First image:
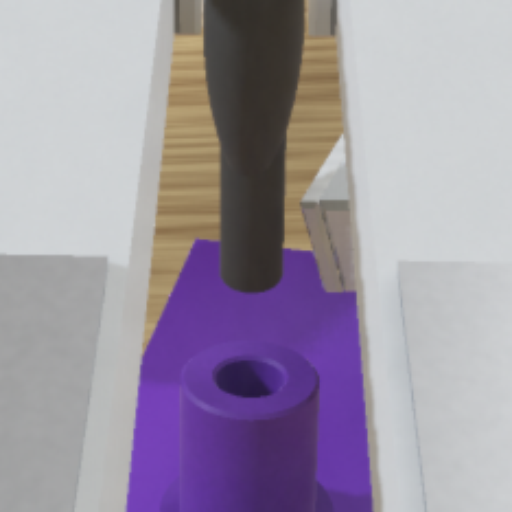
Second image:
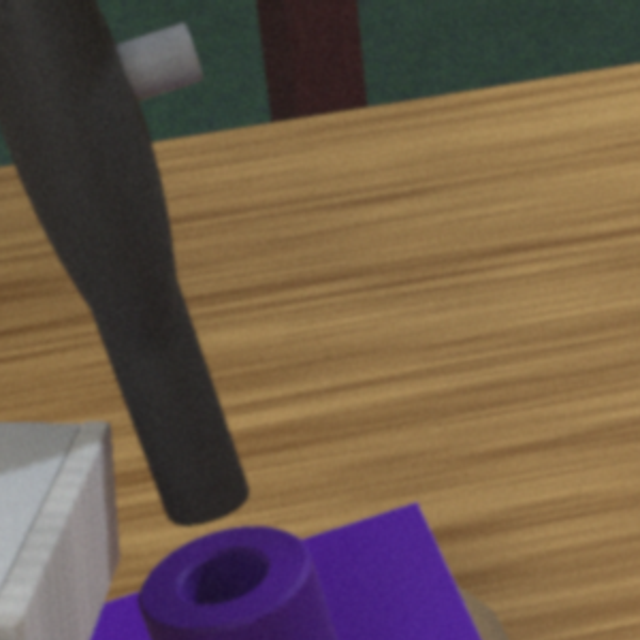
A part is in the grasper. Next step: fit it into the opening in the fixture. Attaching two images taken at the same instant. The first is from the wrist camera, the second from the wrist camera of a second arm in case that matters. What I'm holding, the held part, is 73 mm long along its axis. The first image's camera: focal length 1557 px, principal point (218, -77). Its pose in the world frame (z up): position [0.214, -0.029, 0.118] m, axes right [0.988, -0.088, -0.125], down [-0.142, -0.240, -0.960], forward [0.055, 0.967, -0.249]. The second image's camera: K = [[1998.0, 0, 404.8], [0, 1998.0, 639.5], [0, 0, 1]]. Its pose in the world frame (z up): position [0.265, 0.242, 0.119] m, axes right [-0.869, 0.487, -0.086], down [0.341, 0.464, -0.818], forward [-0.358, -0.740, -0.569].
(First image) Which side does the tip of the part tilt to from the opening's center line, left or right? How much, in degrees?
0.4° right
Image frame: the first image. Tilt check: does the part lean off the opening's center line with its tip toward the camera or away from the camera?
away
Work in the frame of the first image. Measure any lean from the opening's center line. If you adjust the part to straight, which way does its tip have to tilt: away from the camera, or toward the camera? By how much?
Toward the camera, 8.0 degrees
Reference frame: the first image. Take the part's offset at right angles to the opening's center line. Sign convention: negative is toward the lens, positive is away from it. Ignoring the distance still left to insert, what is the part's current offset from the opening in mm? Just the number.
4.6
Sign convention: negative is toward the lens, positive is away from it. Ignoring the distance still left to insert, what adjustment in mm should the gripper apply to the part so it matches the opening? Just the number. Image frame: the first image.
-4.6
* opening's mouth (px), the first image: (250, 375)
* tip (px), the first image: (251, 274)
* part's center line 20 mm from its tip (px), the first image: (253, 107)
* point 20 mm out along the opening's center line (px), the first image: (254, 198)
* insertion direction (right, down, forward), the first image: [-0.01, 0.96, 0.28]
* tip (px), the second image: (209, 506)
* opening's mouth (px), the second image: (222, 575)
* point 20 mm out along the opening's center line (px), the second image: (148, 359)
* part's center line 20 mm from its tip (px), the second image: (121, 259)
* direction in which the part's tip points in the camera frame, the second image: [0.27, 0.84, 0.47]
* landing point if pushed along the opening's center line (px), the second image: (241, 601)
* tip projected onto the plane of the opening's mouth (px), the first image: (249, 351)
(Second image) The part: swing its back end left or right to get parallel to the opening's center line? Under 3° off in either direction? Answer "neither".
neither
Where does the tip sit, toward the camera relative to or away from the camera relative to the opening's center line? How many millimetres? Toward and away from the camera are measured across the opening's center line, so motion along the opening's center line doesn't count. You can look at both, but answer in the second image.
4.5 mm toward
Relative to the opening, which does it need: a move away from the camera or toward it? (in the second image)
away
